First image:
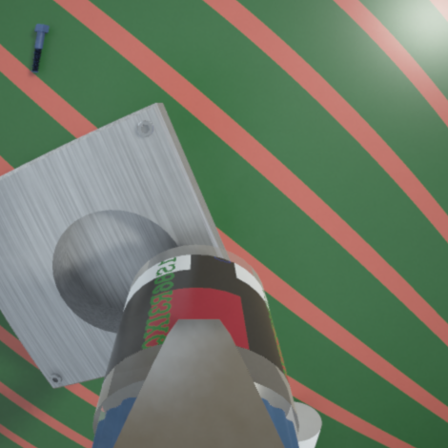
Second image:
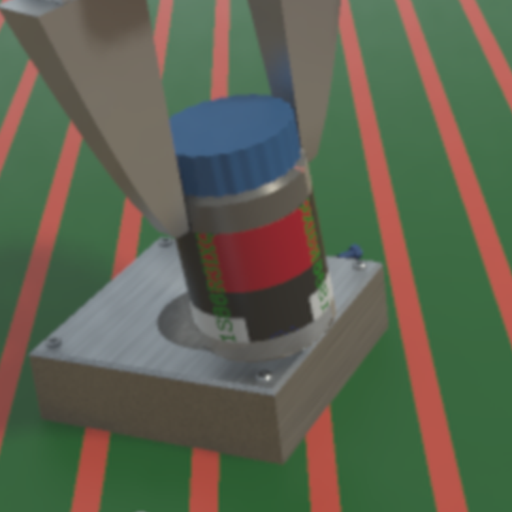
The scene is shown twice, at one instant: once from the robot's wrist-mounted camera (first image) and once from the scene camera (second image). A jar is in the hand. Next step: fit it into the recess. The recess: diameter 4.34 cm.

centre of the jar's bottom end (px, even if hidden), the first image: [197, 301]
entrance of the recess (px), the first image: [117, 276]
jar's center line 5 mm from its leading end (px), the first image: [196, 311]
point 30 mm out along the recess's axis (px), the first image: [96, 328]
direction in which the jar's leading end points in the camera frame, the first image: [0.00, -0.27, 0.96]
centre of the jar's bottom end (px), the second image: [267, 326]
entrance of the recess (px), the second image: [228, 313]
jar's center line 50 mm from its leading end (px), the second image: [234, 171]
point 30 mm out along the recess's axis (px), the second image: [216, 223]
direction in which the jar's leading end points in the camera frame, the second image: [0.19, 0.90, 0.39]
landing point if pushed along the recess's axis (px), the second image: [270, 345]
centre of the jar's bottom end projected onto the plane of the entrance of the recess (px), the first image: [196, 291]

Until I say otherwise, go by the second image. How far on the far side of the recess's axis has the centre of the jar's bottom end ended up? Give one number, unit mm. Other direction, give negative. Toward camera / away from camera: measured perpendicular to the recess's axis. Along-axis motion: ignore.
-22

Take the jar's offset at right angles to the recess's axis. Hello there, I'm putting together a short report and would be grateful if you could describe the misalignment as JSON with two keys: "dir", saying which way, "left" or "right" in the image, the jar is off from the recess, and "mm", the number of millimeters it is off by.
{"dir": "right", "mm": 11}

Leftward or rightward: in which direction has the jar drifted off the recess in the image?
Rightward

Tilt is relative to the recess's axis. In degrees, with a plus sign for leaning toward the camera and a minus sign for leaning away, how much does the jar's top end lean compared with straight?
+2°

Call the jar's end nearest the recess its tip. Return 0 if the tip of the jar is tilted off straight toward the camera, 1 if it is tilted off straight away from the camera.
1

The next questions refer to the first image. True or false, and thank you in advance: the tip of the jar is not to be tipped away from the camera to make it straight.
False

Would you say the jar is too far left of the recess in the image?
No

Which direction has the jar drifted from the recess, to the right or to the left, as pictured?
It has drifted to the right.
